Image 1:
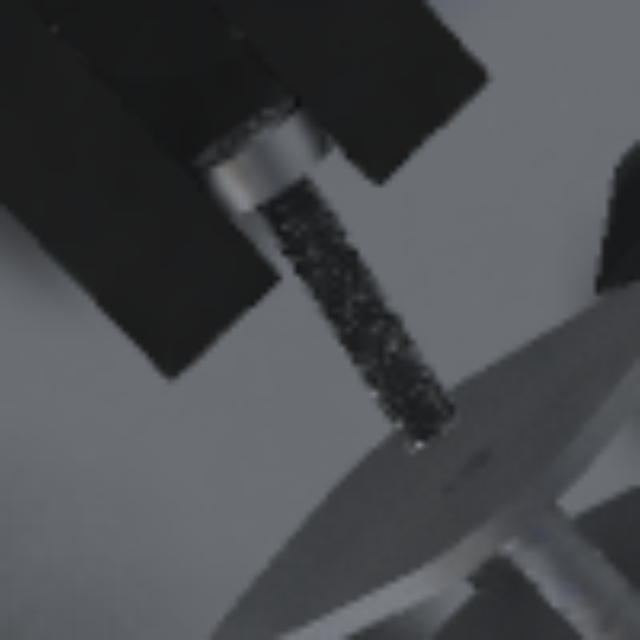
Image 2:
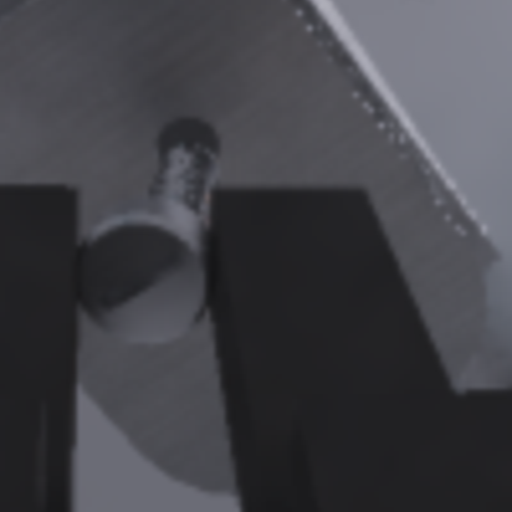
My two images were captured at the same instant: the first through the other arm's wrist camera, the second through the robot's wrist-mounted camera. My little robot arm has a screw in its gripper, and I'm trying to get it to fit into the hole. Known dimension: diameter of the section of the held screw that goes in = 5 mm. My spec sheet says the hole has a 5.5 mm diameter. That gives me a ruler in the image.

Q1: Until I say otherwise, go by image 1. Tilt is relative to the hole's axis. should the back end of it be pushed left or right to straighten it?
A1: left
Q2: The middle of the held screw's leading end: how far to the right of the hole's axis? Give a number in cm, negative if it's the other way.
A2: -0.01
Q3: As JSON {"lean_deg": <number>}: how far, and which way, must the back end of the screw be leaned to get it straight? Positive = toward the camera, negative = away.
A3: {"lean_deg": -4.6}
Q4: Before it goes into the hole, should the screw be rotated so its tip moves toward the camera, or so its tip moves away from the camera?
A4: It should be rotated so its tip moves toward the camera.
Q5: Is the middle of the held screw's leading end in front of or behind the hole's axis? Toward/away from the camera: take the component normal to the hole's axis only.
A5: behind
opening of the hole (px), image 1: (469, 469)
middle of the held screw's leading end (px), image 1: (433, 432)
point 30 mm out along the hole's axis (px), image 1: (195, 172)
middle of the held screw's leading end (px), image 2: (191, 172)
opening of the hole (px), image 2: (187, 147)
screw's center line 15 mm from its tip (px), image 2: (166, 228)
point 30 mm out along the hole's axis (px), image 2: (210, 300)
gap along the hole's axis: 0.38 cm
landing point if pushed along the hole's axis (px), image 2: (189, 156)
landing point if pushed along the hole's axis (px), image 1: (466, 469)
